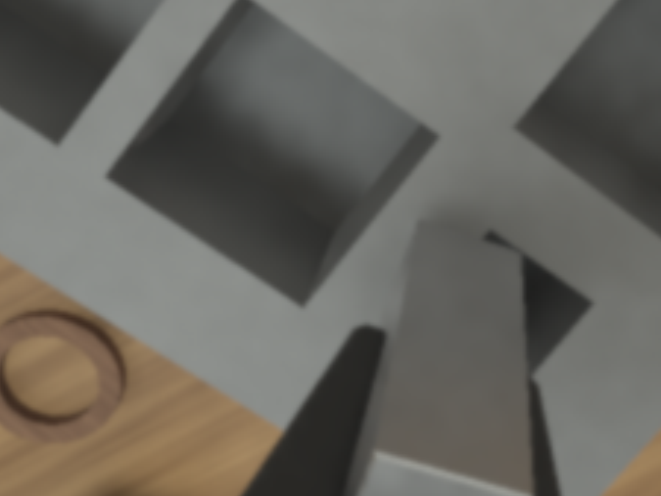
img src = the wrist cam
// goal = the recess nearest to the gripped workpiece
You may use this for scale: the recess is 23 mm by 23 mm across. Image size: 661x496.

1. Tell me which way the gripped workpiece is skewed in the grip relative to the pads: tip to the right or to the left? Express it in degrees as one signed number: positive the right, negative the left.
-1
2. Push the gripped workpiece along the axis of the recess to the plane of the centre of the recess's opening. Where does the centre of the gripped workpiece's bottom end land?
[452, 278]
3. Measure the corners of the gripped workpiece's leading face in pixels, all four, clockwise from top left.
[419, 220], [517, 252], [482, 340], [386, 310]
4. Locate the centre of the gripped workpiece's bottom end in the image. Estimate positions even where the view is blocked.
[451, 281]
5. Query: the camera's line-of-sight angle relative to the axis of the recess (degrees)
26
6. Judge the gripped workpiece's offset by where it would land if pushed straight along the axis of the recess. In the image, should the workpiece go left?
No
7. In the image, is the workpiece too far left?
Yes
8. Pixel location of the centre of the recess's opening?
[502, 314]
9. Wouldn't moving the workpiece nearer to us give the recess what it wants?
No
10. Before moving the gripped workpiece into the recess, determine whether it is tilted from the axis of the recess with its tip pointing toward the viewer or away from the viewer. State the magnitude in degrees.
0°
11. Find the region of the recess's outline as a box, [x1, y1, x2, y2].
[409, 228, 594, 397]
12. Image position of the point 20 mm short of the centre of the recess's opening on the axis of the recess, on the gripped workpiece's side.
[501, 370]
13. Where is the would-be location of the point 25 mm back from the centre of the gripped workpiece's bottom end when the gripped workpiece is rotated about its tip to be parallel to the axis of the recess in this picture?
[443, 350]
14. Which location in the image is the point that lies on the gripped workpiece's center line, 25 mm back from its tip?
[445, 351]
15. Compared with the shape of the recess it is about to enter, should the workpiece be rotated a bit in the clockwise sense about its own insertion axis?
Yes
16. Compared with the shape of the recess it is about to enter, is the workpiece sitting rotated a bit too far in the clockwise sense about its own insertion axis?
No
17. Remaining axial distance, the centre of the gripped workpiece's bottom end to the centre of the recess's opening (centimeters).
0.13 cm
